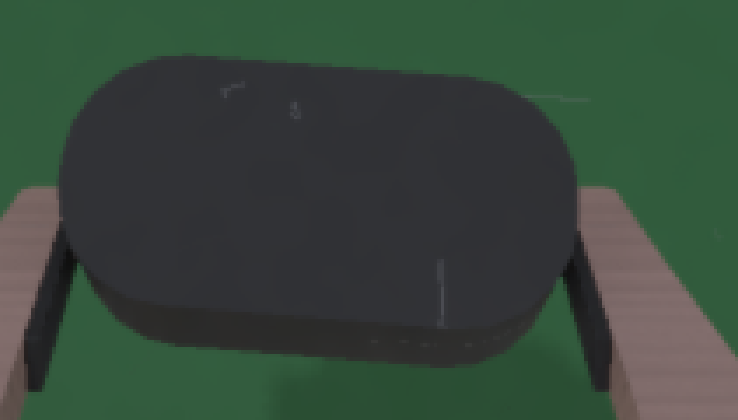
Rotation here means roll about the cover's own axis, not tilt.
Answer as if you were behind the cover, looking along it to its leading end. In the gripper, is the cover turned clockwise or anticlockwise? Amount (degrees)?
5° clockwise

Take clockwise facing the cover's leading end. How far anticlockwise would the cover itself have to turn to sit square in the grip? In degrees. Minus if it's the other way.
-5

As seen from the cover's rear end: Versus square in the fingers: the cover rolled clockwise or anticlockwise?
clockwise
